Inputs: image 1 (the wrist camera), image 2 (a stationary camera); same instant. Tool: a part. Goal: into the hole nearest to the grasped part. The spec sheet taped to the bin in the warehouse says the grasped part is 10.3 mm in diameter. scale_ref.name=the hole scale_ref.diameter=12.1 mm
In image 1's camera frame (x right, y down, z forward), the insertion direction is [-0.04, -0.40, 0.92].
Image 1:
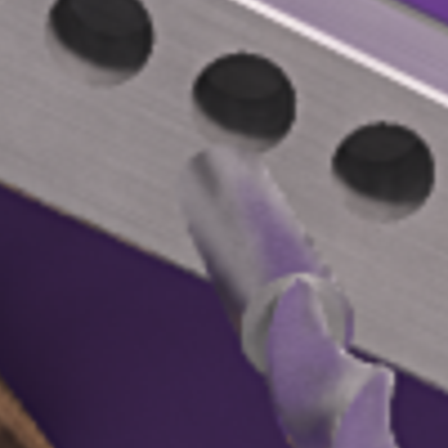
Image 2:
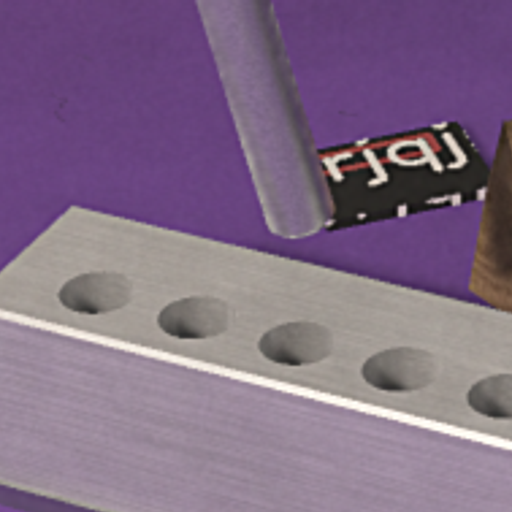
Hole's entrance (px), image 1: (243, 104)
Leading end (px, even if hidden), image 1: (221, 189)
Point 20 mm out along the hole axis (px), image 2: (289, 229)
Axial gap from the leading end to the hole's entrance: 0.0189 m
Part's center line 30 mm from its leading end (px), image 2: (248, 50)
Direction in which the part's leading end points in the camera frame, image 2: [0.23, 0.77, 0.59]
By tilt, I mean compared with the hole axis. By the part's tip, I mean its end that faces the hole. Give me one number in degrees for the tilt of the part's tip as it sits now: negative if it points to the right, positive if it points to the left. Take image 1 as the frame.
+11°
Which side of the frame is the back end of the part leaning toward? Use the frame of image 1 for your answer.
Right
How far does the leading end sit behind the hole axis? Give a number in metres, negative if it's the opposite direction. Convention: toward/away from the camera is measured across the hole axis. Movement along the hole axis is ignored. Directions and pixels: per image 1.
0.0041
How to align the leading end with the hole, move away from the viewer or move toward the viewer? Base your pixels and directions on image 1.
Toward
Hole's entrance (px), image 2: (298, 343)
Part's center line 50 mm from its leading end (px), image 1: (316, 361)
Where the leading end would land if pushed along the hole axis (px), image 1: (228, 138)
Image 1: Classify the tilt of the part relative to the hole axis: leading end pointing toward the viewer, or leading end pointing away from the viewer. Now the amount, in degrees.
Away, 2°
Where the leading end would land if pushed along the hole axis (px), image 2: (311, 328)
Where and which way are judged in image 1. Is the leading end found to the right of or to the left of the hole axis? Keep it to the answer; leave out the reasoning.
Left
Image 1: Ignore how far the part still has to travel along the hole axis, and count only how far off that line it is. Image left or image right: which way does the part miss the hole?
Image left
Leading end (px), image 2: (303, 222)
